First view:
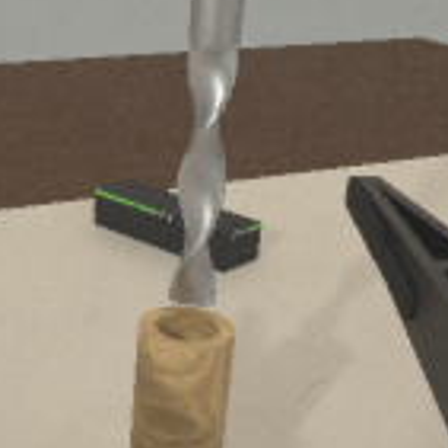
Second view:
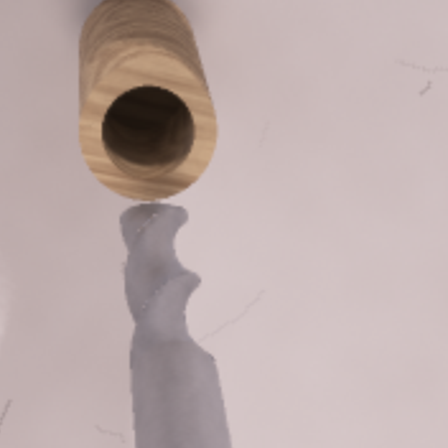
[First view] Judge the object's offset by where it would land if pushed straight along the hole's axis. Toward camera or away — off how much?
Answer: 12.4 mm away from the camera.
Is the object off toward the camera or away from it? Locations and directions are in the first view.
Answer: away
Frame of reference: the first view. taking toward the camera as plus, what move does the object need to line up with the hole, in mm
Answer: +12.4 mm
